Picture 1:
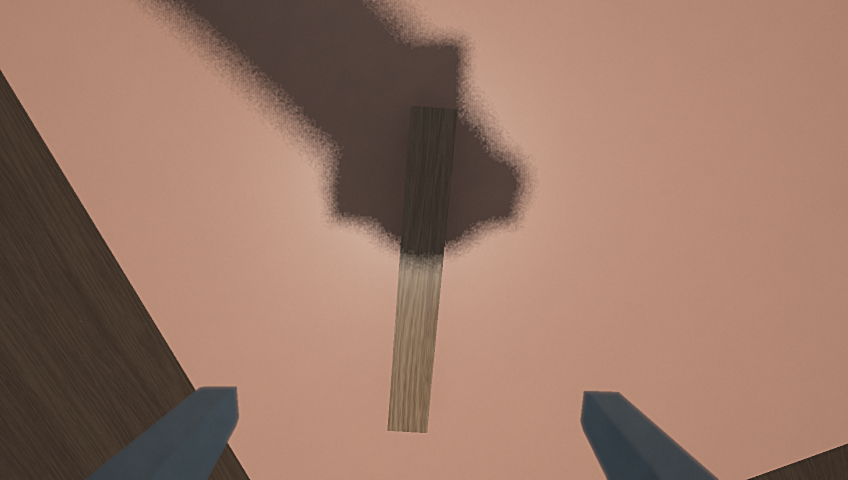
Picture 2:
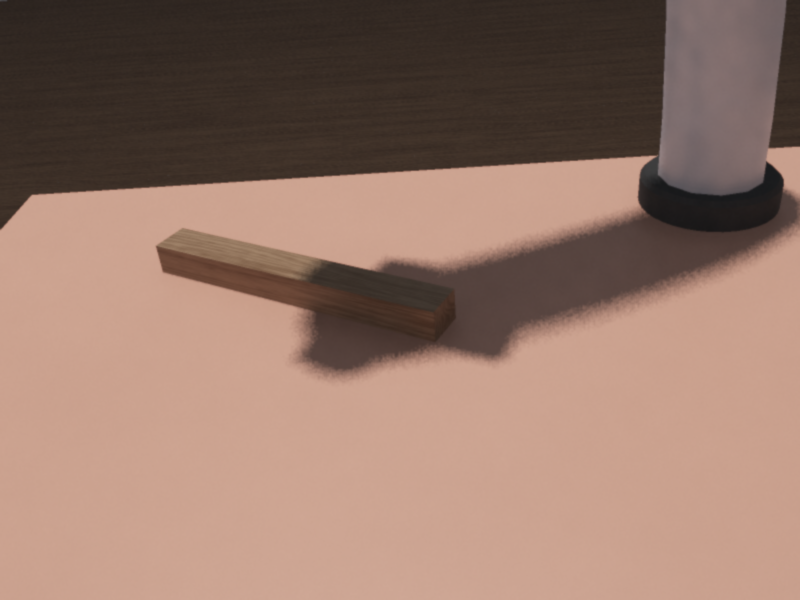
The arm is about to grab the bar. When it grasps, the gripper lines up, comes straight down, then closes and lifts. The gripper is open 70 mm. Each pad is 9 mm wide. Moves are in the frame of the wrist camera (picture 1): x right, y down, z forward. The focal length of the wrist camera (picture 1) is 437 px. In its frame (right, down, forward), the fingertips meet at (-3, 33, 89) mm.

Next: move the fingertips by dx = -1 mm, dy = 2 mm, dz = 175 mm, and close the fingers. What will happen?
It's held firmly, and lifts cleanly.
